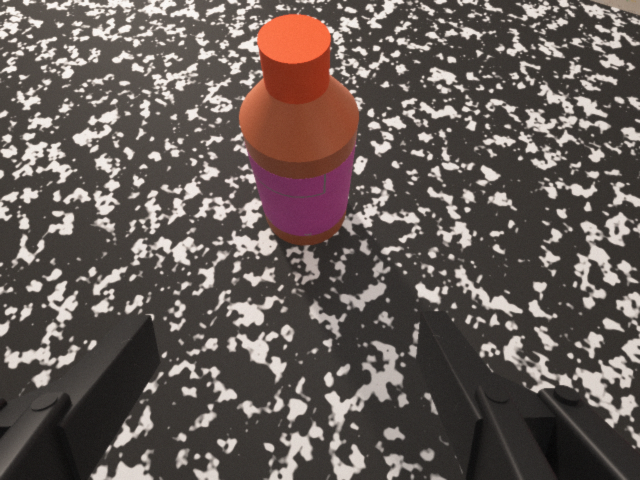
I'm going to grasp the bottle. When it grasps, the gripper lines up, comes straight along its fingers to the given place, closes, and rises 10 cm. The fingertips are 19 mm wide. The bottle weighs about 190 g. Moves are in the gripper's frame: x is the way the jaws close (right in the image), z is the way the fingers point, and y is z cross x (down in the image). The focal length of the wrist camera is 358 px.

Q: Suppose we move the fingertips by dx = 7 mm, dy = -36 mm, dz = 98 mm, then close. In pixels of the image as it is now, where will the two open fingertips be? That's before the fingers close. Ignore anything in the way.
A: [232, 176] and [387, 174]

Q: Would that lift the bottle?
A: Yes.

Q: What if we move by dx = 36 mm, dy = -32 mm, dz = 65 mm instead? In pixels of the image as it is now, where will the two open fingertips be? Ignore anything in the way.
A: [280, 195] and [462, 193]

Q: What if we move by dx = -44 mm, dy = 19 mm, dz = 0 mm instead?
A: [35, 389] and [284, 385]

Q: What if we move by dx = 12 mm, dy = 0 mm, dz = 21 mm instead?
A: [209, 306] and [433, 302]

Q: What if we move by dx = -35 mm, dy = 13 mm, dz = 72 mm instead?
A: [150, 278] and [312, 276]
